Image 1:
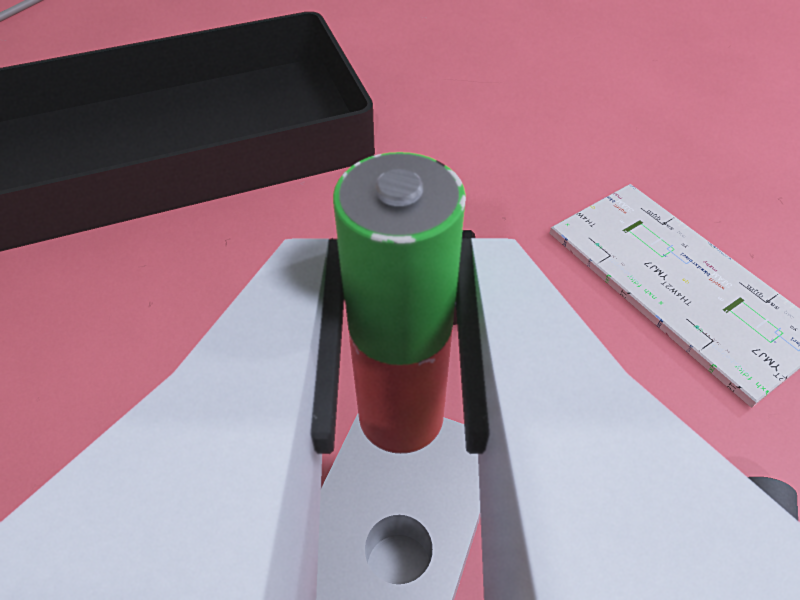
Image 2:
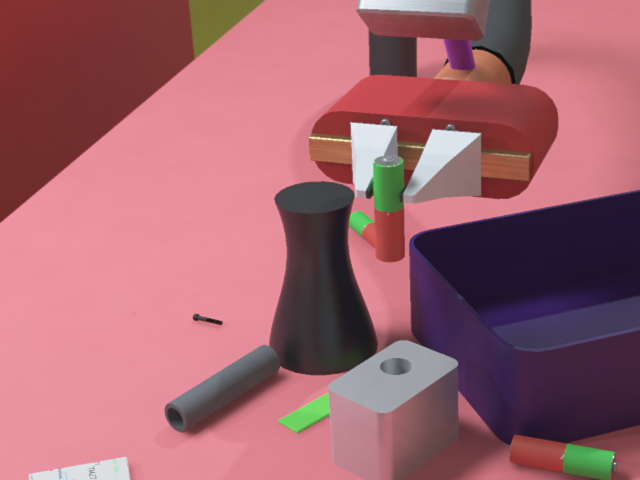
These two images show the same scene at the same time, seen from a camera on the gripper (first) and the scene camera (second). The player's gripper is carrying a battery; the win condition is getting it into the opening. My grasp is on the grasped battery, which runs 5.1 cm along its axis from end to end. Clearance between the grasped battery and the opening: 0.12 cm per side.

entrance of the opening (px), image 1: (398,548)
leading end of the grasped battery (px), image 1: (401,415)
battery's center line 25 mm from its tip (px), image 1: (400,328)
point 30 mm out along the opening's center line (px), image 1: (398,503)
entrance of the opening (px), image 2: (396,366)
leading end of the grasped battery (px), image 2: (390,256)
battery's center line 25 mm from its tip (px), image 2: (389,209)
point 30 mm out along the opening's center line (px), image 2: (394,314)
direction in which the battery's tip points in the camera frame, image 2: [0.05, 0.90, 0.43]
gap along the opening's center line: 63.6 mm
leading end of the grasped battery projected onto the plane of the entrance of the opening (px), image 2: (393,368)
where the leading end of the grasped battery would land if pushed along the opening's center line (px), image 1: (400,537)
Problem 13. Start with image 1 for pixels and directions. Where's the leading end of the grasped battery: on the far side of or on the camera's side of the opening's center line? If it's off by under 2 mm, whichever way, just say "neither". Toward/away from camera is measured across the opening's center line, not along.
far side
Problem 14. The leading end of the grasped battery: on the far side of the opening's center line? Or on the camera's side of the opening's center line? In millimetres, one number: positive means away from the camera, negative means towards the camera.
2.6
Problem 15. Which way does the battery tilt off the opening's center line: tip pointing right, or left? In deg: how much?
0°
